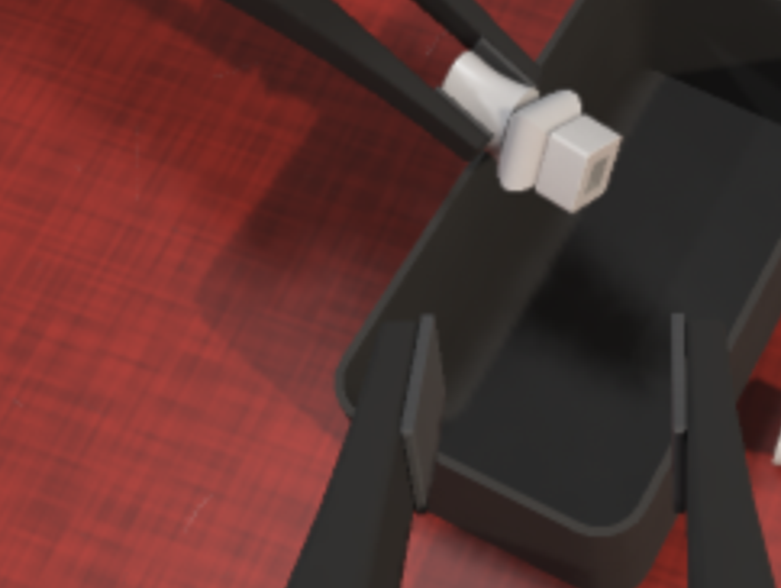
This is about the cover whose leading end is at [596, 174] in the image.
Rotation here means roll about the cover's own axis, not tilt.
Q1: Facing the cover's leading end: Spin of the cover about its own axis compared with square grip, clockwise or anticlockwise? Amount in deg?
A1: Clockwise, 31°
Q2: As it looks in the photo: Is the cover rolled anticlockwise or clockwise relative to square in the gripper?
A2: Clockwise
